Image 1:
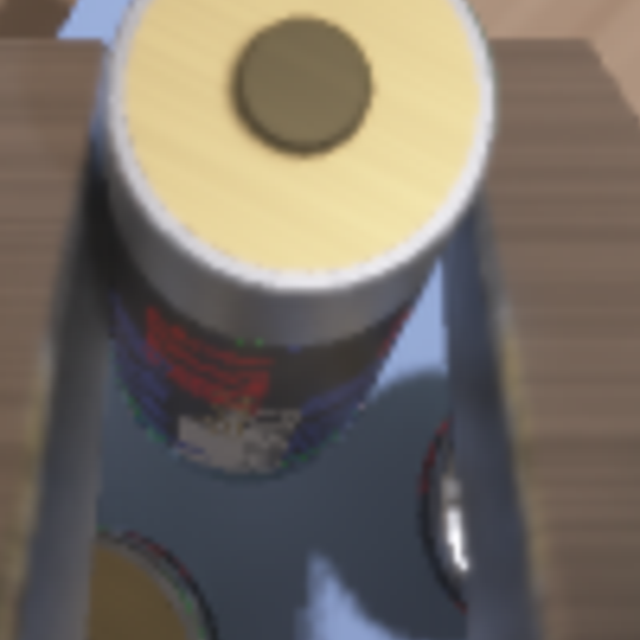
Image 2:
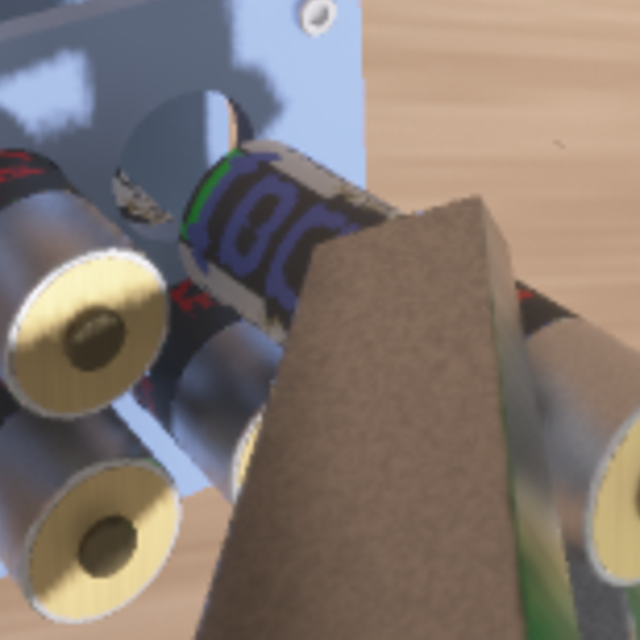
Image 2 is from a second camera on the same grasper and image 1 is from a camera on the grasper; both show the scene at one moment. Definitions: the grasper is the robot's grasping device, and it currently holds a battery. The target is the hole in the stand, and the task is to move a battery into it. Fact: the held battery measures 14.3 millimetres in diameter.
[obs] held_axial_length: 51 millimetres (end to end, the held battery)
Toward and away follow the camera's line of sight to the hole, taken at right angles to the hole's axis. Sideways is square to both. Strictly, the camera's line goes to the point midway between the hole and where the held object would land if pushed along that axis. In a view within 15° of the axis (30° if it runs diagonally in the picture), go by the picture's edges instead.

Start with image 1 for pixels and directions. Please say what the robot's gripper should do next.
Tilt the battery's tail end 2.8 degrees left and 5.4 degrees down in the image, pivoting on its tip. Then push it straight in.
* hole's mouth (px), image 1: (245, 343)
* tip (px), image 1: (247, 327)
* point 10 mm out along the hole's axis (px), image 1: (243, 330)
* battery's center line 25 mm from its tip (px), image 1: (269, 230)
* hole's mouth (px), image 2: (186, 166)
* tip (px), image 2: (244, 215)
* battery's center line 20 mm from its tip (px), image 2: (386, 307)
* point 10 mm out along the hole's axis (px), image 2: (237, 209)
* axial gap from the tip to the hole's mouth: 11 mm
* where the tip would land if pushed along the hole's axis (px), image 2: (188, 167)
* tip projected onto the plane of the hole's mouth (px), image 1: (249, 342)
